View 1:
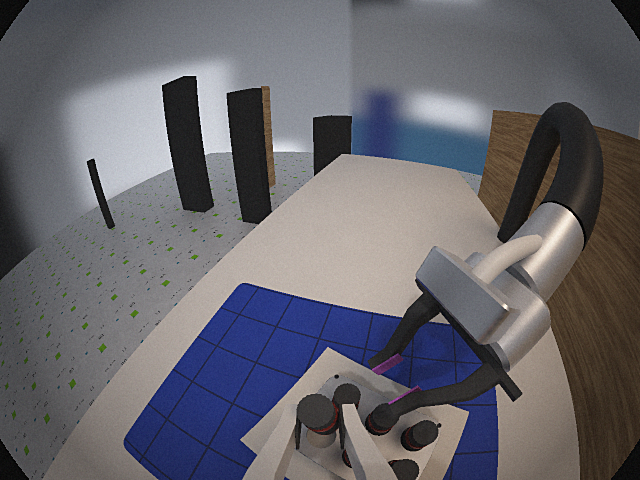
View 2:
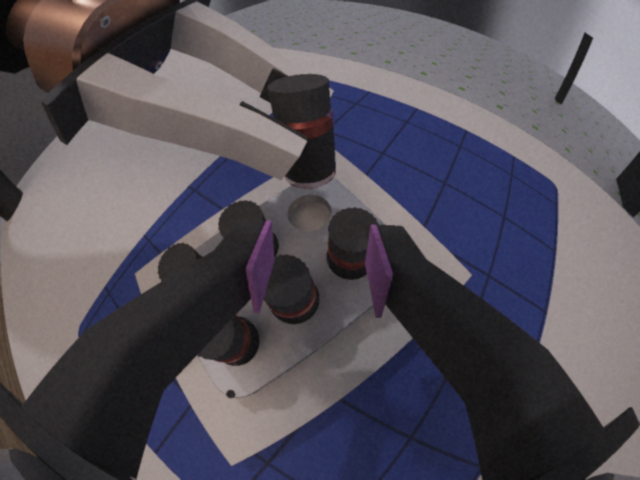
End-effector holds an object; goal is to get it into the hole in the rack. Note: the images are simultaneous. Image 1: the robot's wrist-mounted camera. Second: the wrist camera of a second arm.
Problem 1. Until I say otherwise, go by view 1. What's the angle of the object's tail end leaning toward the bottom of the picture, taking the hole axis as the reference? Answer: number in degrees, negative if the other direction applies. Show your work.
Lower end at x=325, y=421
30 mm back along its center line: x=318, y=414
If it were straight, that would be at x=325, y=411
The difference has a component of 2.9 px toward the bottom of the picture
At about 1.38 px/mm, that's 2.9 / 1.38 = 2.1 mm
Its tail end leans asin(2.1 / 30) = 4° that way, so its lower end points toward the top of the picture
Answer: 4
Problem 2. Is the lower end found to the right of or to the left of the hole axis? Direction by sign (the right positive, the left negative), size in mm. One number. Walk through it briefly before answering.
Lower end at x=325, y=421, hole at x=321, y=435
Gap along the axis ≈ 36.5 mm
Pushed straight in, it lands at x=324, y=429
Its miss has a component of 3.5 px to the right
Scale that way ≈ 1.15 px/mm
Offset = 3.5 / 1.15 = 3.0 mm
Answer: 3.0
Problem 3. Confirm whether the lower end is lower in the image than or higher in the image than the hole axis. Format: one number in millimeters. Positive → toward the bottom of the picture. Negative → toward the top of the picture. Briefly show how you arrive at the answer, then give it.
Lower end at x=325, y=421, hole at x=321, y=435
Gap along the axis ≈ 36.5 mm
Pushed straight in, it lands at x=324, y=429
Its miss has a component of 5.1 px toward the top of the picture
Scale that way ≈ 1.01 px/mm
Offset = 5.1 / 1.01 = 5.0 mm
Answer: -5.0
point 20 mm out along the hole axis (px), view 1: x=321, y=431
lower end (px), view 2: x=310, y=175
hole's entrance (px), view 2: x=309, y=211
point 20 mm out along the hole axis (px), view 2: x=305, y=190
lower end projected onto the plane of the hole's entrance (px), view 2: x=316, y=217
